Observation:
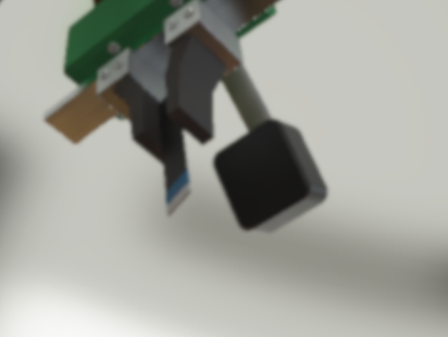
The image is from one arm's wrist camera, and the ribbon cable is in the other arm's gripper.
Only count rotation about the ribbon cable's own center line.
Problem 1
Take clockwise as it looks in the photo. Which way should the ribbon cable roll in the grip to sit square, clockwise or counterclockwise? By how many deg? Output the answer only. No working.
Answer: clockwise, 16 degrees
